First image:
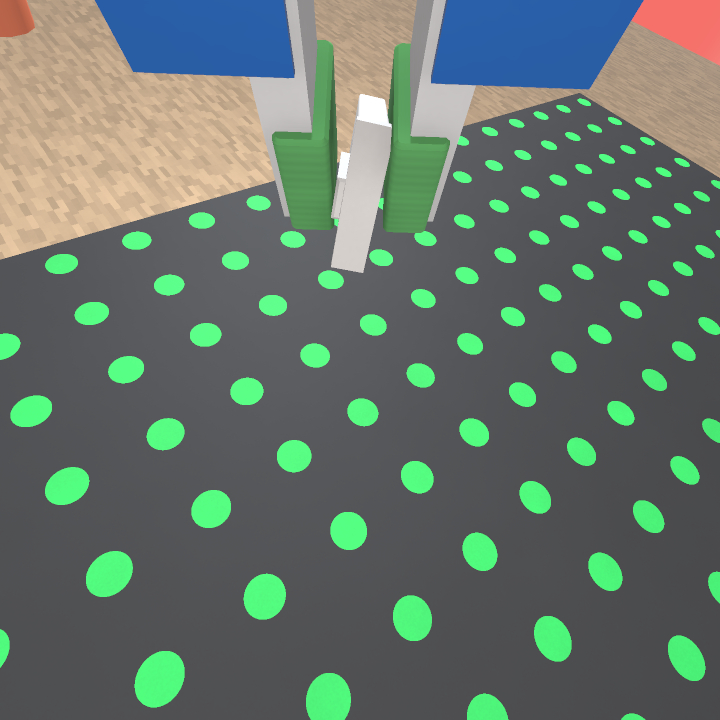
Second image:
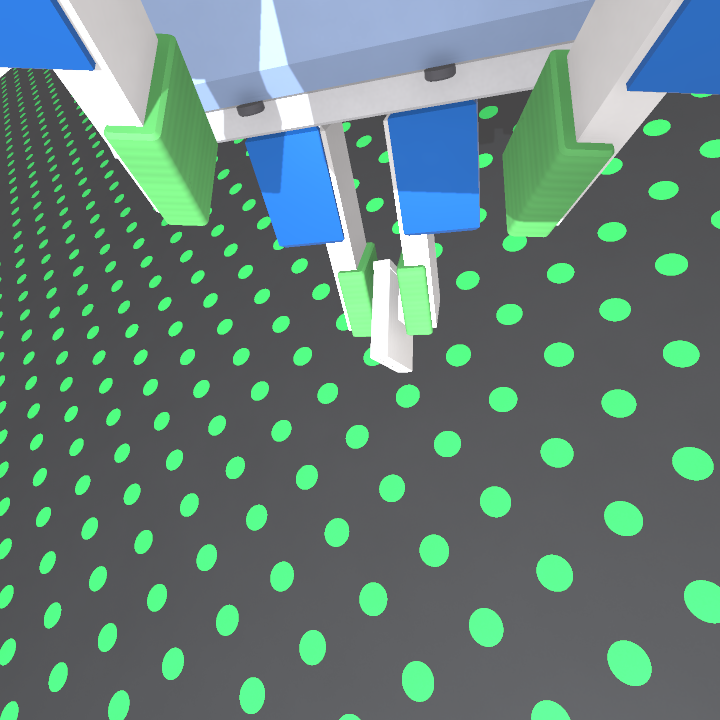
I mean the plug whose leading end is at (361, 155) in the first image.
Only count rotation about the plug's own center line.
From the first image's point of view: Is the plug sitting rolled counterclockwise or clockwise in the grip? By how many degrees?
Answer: 9.6° clockwise
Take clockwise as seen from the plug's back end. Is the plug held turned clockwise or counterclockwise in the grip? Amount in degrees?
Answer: 9.6° clockwise
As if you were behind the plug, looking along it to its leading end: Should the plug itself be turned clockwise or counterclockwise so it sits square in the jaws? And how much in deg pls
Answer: 9.6° counterclockwise
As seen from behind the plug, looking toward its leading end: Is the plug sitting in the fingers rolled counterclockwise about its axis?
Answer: No
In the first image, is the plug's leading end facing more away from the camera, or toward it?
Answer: Away
